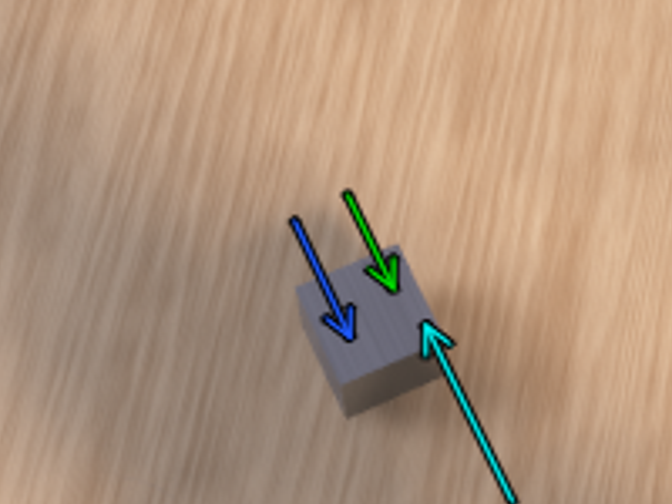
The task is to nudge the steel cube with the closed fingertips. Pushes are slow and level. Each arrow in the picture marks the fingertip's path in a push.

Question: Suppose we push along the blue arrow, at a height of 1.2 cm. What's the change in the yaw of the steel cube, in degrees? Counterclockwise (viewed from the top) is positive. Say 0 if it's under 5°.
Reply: 38
